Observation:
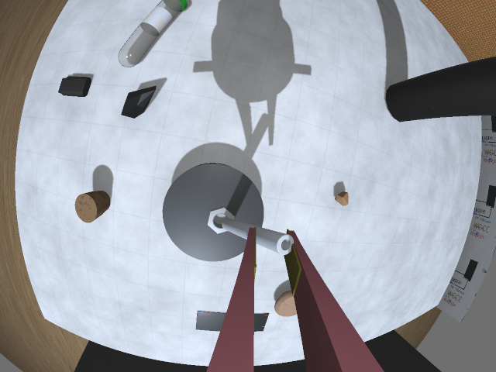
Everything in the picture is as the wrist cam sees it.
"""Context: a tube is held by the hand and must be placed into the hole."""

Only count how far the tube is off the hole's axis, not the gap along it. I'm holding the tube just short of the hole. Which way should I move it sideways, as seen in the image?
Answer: Left.
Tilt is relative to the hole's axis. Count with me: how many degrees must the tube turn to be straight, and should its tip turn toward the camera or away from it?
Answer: 8 degrees, toward the camera.
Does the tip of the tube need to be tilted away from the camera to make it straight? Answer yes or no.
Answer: no
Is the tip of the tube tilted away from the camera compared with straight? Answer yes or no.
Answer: yes
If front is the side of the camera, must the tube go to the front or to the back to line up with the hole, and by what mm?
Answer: To the front, 2.7 mm.
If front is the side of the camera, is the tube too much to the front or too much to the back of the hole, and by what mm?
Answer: Too much to the back, 2.7 mm.
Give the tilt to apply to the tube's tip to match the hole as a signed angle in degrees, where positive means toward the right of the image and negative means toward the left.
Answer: +17°
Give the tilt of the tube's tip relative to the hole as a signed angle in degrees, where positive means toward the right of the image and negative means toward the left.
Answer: -17°
